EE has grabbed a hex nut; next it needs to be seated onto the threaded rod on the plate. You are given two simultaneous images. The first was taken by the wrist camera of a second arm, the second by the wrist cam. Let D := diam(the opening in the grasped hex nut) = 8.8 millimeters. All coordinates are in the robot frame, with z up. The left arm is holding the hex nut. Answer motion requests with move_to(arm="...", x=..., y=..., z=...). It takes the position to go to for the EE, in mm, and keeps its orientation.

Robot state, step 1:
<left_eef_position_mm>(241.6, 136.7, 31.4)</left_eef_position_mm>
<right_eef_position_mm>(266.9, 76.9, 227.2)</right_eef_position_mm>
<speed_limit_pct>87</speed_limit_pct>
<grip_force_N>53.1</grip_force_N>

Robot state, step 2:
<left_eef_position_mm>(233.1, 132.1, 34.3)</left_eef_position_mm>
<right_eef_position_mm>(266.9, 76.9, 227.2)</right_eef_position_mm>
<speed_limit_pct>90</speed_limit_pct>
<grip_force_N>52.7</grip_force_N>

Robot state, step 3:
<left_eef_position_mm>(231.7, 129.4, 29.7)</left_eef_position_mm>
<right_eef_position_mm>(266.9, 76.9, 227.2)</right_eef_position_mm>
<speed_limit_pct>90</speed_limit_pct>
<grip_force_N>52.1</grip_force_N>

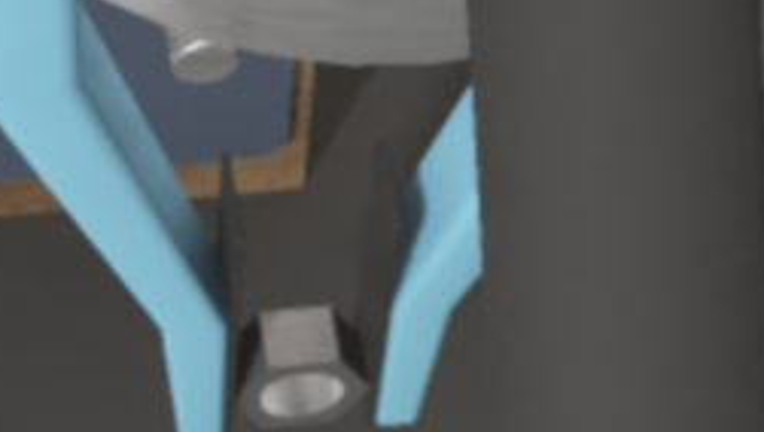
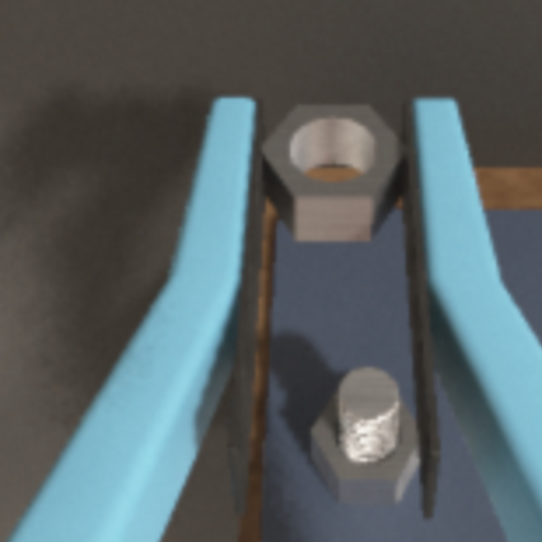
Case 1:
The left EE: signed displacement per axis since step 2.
(-1.4, -2.7, -4.6)
